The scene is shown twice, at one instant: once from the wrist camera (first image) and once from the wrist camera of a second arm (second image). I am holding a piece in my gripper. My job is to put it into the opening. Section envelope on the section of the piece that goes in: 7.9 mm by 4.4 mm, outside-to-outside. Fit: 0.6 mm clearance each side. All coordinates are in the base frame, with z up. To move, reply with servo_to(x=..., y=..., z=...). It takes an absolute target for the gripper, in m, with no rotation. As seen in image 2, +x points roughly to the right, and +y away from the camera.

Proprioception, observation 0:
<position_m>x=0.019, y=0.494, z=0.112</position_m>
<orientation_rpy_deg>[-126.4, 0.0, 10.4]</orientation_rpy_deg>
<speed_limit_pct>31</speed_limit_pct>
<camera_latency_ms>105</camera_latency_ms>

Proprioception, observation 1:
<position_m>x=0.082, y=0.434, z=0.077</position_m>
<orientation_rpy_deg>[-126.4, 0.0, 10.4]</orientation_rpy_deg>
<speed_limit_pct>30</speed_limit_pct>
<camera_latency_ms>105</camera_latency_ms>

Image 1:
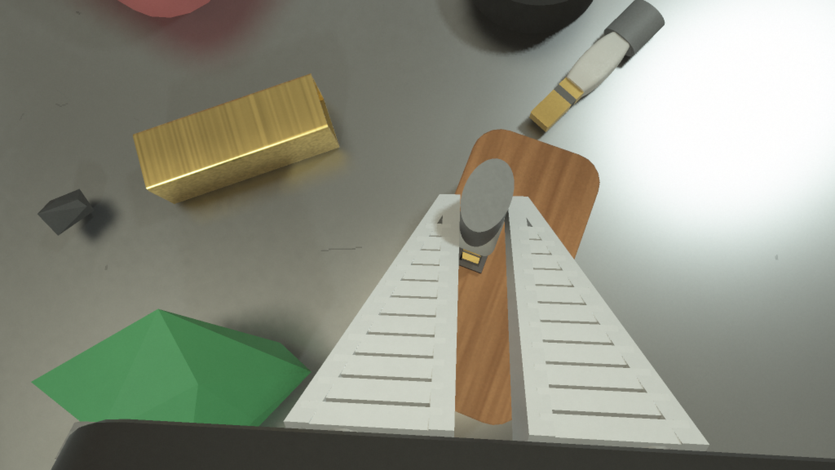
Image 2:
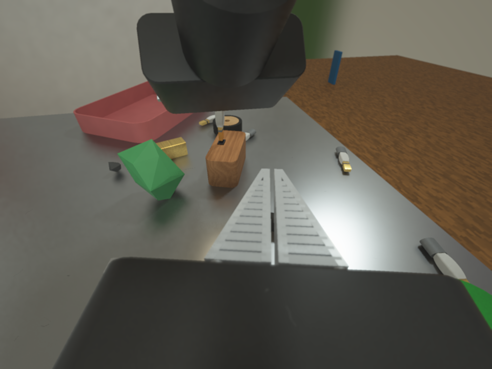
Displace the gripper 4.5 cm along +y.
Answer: servo_to(x=0.082, y=0.479, z=0.077)
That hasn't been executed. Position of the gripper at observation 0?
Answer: x=0.019, y=0.494, z=0.112
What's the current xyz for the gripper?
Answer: x=0.082, y=0.434, z=0.077
